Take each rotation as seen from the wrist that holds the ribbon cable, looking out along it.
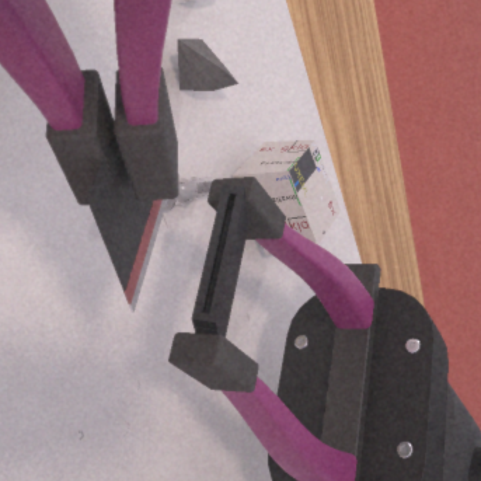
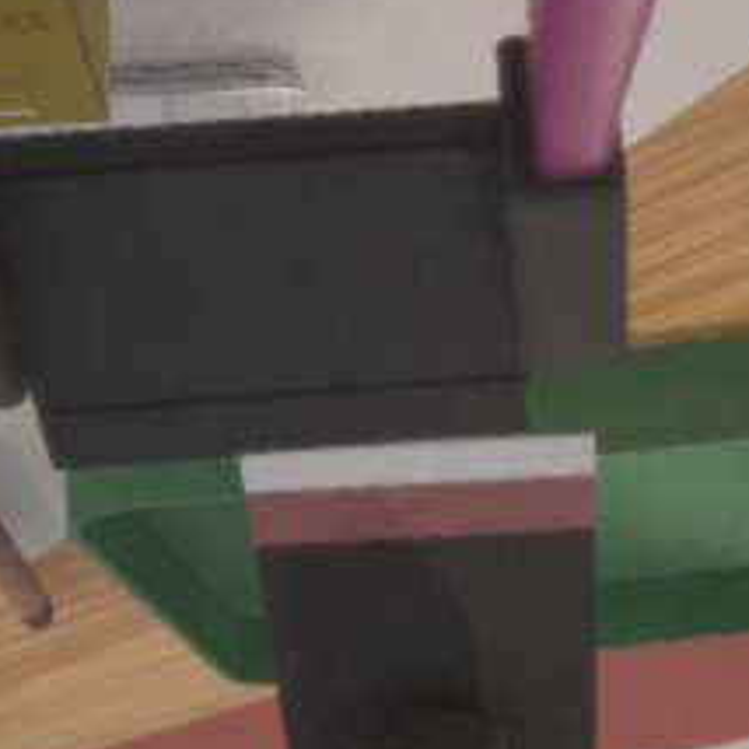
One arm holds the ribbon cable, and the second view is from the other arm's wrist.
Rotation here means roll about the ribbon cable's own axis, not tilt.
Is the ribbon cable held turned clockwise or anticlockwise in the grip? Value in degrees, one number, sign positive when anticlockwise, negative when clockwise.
-15
